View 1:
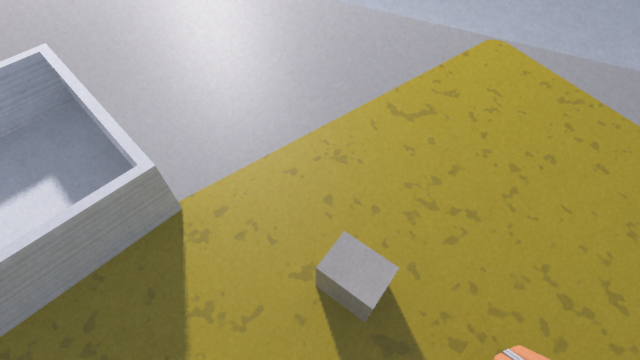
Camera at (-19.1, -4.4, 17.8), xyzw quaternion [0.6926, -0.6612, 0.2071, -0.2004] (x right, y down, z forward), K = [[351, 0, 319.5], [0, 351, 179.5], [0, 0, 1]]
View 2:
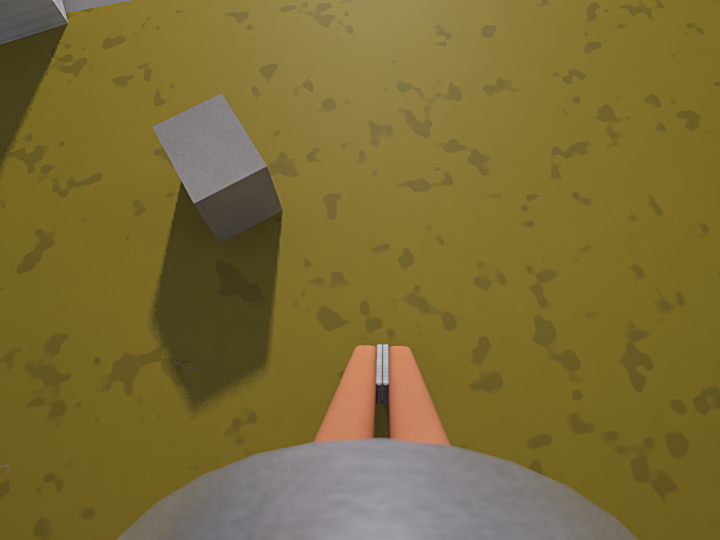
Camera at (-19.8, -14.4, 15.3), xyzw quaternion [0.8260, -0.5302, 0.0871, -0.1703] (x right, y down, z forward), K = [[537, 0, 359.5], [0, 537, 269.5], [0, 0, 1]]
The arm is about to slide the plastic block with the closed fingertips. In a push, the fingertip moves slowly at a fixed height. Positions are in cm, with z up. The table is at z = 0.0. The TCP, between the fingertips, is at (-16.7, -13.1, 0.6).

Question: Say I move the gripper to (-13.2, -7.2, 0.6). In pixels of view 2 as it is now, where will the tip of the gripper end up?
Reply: (261, 179)

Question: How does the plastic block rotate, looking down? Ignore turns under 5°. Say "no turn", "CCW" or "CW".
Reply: CCW
